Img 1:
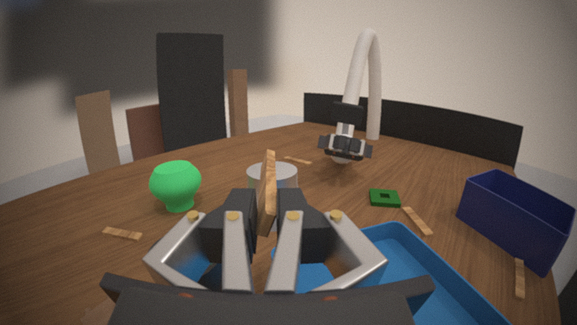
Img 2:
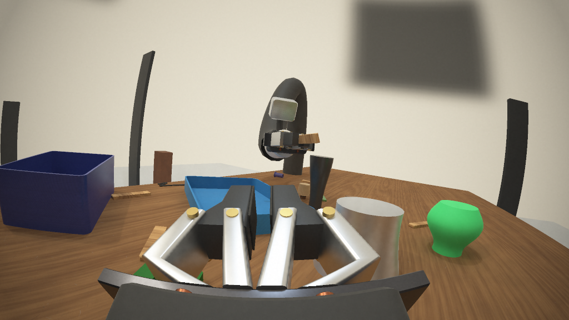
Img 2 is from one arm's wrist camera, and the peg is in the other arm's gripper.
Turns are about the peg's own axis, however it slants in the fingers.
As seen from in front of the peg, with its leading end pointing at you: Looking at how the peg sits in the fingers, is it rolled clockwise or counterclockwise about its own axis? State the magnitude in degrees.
Counterclockwise, 20°
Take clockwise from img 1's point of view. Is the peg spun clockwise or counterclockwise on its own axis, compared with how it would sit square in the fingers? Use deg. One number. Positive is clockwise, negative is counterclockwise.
20
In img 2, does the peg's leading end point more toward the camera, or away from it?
Toward
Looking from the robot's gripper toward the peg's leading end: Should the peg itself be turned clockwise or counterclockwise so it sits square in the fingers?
Counterclockwise
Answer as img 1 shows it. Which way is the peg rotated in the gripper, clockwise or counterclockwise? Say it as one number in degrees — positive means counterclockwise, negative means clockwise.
-20
